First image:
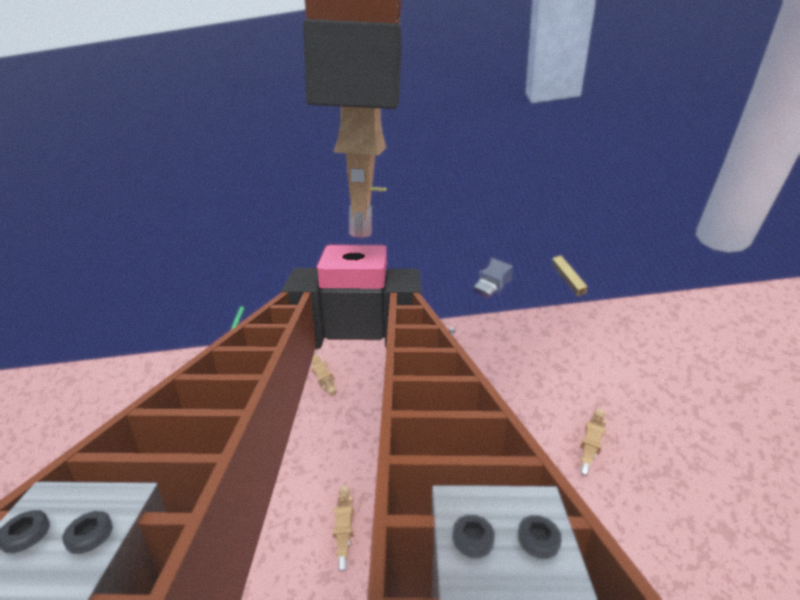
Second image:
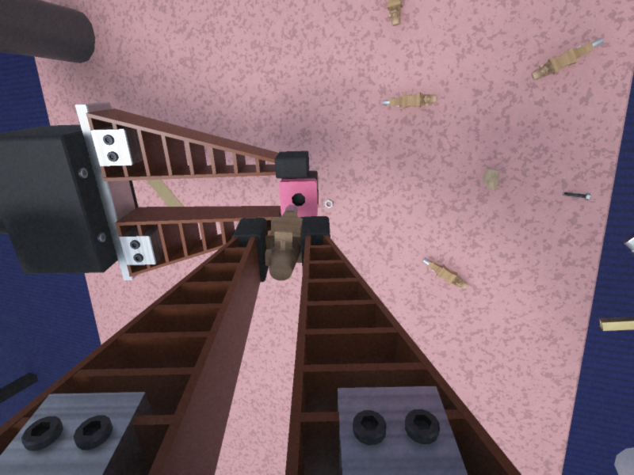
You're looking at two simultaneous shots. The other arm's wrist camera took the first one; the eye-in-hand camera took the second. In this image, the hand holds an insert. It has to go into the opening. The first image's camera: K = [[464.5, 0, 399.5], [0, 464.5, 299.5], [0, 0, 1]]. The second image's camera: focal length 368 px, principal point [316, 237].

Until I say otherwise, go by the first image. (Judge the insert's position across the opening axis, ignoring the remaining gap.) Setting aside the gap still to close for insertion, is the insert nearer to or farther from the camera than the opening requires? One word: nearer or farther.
nearer

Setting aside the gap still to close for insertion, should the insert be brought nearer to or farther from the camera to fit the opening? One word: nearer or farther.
farther

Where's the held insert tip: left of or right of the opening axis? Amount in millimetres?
right, 2.3 mm

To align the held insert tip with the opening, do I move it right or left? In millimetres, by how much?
left, 2.3 mm

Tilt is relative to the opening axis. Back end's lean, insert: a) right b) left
a

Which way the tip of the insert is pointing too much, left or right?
It points too much to the left.

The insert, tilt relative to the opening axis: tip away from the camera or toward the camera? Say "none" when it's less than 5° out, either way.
none
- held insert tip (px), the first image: [360, 234]
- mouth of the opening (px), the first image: [353, 256]
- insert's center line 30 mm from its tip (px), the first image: [361, 119]
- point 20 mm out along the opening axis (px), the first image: [350, 188]
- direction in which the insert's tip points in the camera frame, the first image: [-0.04, 0.90, 0.43]
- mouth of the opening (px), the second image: [298, 199]
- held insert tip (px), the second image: [291, 209]
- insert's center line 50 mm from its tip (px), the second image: [282, 261]
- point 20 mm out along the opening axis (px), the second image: [294, 213]
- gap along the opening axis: 7.8 mm
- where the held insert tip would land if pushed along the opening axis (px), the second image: [293, 204]
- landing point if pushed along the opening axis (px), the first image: [361, 260]

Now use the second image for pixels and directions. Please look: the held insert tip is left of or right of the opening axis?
left
